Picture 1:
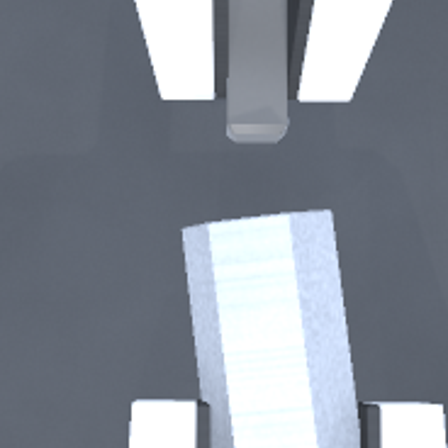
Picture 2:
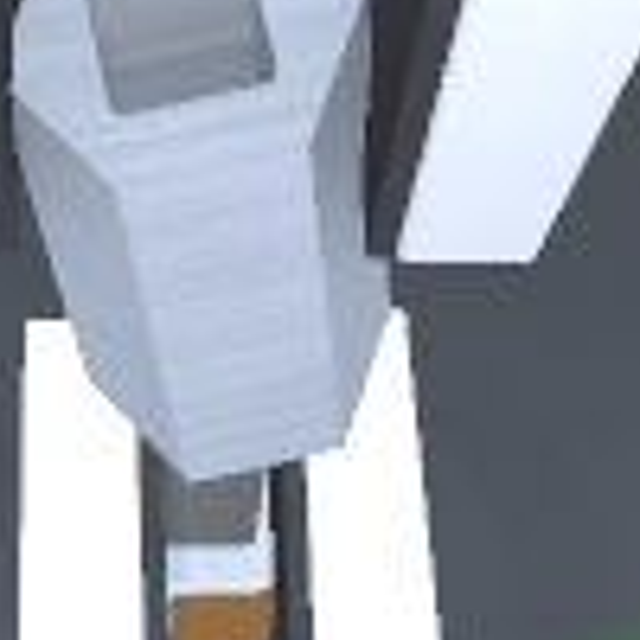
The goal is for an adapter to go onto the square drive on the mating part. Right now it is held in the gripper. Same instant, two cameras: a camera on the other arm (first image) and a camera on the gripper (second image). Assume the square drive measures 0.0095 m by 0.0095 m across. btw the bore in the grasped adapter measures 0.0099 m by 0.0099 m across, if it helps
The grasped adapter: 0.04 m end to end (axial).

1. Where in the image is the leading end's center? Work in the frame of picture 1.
(255, 218)
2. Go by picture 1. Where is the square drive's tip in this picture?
(256, 138)
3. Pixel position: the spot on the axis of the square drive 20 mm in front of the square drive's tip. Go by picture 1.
(255, 264)
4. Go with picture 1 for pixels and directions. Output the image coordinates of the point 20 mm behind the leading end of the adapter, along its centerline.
(272, 355)
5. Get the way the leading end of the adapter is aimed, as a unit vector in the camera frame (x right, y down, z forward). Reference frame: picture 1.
[-0.12, -0.99, 0.09]
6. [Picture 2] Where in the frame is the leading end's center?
(239, 349)
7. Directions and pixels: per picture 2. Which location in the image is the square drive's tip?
(220, 310)
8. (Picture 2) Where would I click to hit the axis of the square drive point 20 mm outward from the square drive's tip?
(231, 190)
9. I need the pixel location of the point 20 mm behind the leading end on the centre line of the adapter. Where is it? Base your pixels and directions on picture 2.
(212, 207)
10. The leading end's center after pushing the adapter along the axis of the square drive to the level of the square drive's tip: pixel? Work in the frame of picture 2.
(231, 423)
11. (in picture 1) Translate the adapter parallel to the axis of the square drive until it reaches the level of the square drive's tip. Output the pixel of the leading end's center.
(256, 126)
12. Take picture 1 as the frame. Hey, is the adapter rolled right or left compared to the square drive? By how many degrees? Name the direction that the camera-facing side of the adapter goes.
9° left
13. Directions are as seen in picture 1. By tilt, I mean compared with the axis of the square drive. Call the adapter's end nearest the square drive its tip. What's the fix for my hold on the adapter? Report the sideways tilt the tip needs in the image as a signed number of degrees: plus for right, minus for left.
7°
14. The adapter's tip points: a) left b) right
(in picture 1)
a
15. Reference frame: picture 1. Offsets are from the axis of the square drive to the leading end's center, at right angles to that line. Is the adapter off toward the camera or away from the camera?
toward the camera
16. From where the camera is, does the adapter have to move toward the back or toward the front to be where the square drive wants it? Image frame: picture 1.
back
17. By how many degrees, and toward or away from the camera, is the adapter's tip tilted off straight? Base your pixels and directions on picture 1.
4 degrees, toward the camera.
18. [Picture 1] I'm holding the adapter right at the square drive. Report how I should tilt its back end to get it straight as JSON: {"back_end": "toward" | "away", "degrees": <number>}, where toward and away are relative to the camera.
{"back_end": "toward", "degrees": 4}
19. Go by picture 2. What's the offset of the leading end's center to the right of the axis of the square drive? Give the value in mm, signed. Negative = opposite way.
2
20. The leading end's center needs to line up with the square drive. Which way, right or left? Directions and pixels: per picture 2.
left
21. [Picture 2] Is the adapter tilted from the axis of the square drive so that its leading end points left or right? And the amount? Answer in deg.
8° right
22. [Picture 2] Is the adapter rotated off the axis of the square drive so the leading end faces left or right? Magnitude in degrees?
8° right
